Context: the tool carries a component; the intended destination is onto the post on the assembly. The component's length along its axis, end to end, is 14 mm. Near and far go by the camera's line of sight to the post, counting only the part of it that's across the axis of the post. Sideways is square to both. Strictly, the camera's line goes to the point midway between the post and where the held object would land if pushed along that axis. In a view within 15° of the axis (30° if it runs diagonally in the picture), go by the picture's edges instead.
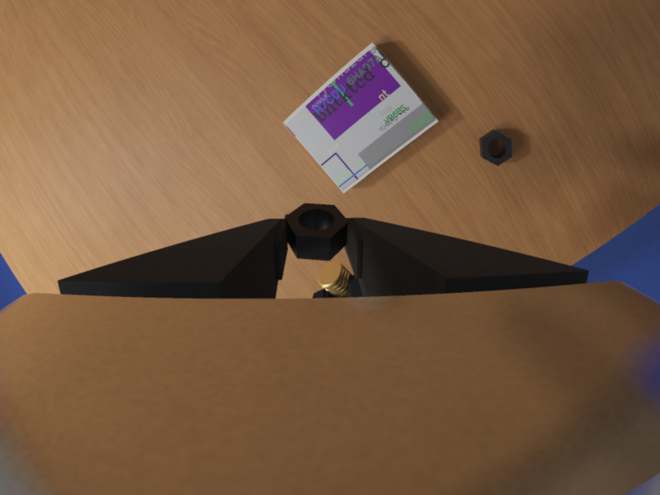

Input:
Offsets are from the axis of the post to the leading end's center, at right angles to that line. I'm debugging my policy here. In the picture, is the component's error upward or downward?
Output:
Upward
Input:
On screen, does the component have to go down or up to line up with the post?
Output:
Down
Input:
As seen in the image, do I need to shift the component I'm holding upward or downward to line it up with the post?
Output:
downward
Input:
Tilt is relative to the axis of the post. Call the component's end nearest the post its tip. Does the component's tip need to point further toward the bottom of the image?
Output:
No
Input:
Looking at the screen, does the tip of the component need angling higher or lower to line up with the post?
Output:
Higher
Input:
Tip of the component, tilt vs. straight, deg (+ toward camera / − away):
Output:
-16°
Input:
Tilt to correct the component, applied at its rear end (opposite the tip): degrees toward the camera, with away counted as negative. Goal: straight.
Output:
-16°
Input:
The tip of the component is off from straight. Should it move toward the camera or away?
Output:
toward
